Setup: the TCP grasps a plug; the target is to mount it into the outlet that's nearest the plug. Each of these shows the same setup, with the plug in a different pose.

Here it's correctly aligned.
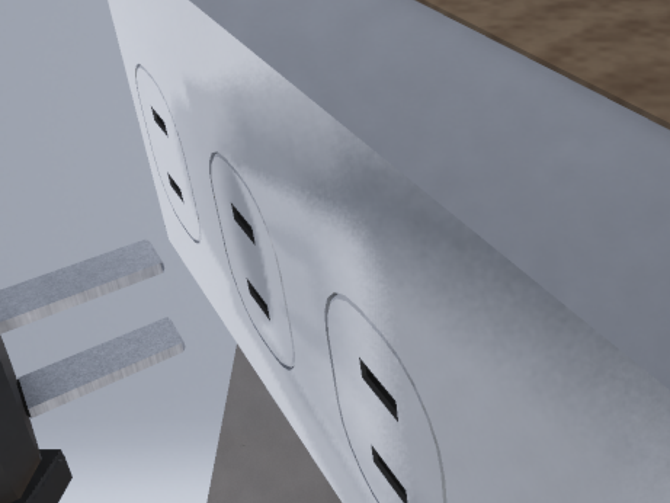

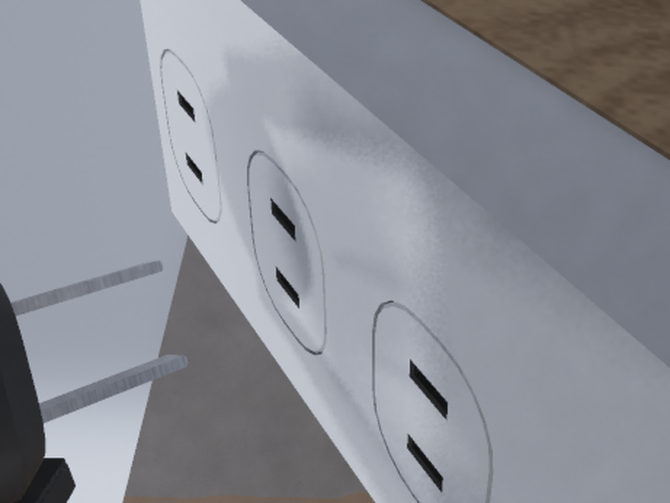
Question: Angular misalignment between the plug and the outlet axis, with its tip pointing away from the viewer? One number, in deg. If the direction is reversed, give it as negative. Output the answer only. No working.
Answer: 7
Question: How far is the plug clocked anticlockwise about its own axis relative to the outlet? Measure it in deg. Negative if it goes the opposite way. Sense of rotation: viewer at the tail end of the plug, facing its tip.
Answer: 37
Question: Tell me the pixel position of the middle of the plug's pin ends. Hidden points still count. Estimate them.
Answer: [167, 312]
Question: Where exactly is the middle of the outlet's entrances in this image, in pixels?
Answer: [285, 254]
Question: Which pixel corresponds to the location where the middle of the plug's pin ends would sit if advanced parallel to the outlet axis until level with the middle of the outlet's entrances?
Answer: [289, 265]

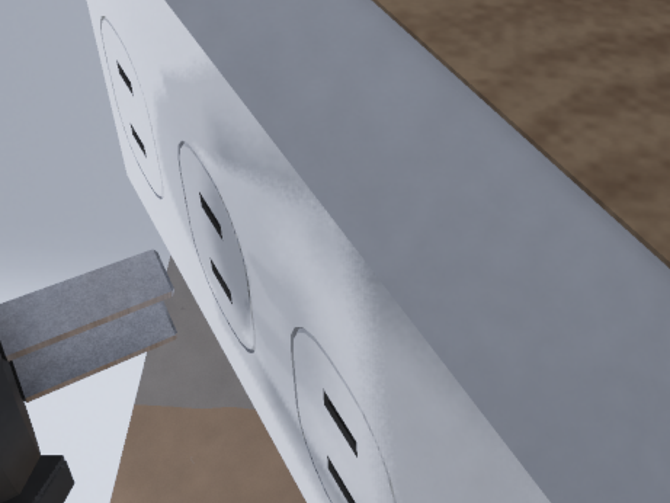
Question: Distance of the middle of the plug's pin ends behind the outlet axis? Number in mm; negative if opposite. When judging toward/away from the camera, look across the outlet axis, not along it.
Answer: -3.7
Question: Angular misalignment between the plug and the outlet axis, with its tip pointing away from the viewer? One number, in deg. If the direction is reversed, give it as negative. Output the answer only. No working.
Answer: 0
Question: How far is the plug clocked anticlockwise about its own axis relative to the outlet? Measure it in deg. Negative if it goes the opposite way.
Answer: -18
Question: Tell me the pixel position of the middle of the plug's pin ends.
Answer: [167, 294]
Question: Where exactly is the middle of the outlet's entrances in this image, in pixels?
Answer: [216, 249]
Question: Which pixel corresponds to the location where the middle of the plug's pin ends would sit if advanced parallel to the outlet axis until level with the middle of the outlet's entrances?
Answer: [229, 270]

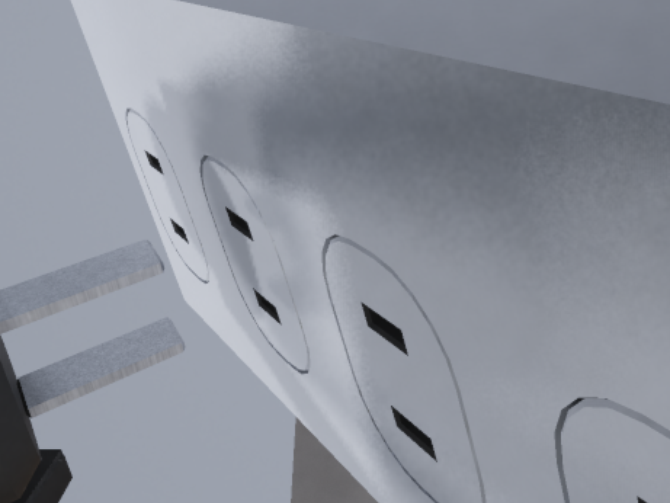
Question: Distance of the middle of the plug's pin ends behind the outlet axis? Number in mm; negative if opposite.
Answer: 4.0
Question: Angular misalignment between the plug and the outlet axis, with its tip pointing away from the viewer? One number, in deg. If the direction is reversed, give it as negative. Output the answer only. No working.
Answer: -1
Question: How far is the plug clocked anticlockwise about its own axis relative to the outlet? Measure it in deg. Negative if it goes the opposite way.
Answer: -11
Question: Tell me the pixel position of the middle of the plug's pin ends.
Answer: [167, 294]
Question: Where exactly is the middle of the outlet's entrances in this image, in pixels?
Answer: [253, 265]
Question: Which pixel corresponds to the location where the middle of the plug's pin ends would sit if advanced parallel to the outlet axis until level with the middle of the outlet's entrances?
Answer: [242, 259]

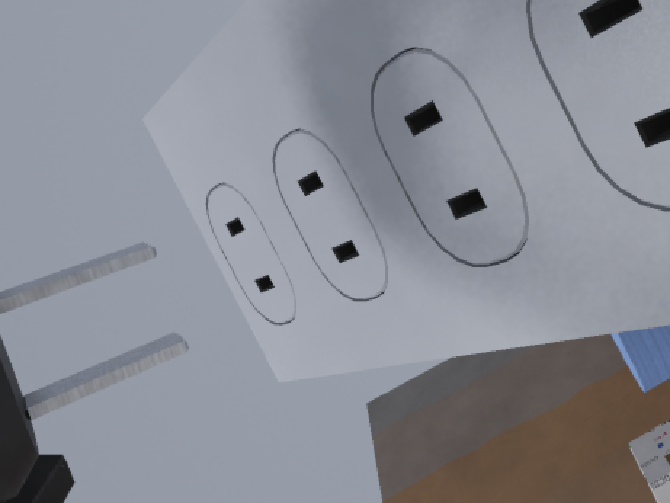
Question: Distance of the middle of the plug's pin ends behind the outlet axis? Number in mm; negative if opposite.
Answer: -12.7
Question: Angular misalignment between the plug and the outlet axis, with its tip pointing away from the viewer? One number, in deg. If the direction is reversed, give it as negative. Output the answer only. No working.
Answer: -9
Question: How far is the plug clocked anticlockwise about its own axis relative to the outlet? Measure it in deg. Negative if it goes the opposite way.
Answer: -12
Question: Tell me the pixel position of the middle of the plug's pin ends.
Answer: [167, 294]
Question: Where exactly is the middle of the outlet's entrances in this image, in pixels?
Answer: [327, 217]
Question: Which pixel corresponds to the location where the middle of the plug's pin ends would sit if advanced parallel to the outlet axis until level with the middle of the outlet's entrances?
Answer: [360, 197]

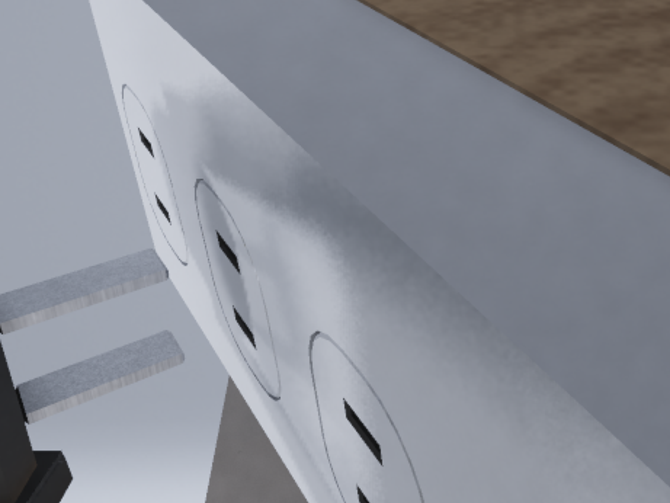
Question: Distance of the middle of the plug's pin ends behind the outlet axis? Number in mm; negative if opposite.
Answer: 1.4
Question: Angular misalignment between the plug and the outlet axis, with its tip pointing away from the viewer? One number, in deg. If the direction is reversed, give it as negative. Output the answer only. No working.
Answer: 2
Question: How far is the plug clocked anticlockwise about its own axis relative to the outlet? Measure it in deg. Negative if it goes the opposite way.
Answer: 3
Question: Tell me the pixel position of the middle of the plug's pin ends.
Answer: [170, 304]
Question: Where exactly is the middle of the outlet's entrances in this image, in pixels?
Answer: [236, 290]
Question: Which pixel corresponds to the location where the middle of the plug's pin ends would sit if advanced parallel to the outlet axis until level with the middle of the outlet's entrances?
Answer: [230, 280]

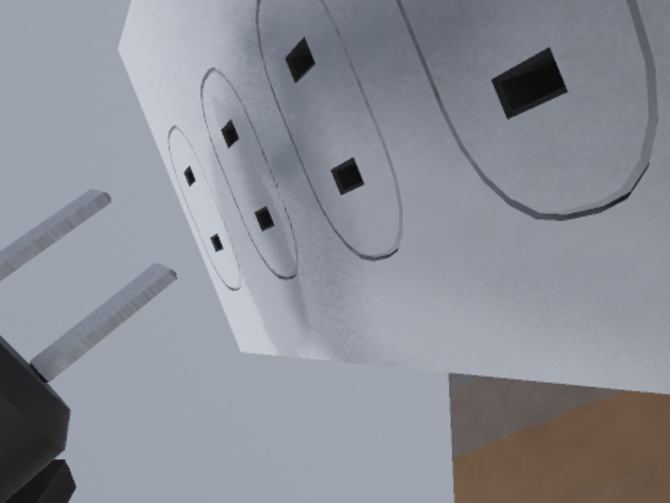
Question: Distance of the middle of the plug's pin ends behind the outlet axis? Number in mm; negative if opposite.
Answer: -1.5
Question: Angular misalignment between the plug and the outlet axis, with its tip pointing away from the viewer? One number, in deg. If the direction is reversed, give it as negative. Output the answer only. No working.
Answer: 2
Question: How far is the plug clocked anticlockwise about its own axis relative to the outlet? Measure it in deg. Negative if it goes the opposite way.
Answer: -16
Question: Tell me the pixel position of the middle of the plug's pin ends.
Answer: [136, 232]
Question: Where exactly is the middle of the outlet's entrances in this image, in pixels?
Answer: [246, 176]
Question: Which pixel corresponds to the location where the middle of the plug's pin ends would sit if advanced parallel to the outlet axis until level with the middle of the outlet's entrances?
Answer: [254, 188]

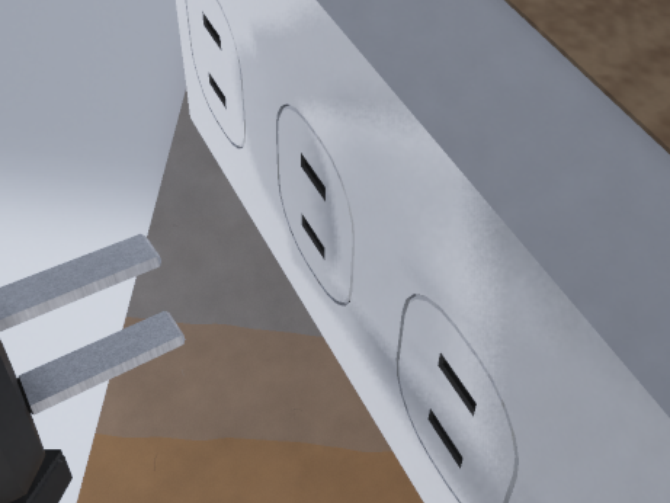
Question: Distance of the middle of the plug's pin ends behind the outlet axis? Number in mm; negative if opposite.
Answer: -0.6
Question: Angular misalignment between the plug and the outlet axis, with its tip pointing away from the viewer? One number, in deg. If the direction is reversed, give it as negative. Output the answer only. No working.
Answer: 1
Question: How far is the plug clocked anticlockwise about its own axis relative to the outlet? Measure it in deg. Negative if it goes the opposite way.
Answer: 17
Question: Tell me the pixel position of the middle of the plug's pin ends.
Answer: [165, 288]
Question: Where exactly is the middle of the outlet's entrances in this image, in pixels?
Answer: [313, 207]
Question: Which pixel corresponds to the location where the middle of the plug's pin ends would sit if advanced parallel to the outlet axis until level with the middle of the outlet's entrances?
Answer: [321, 227]
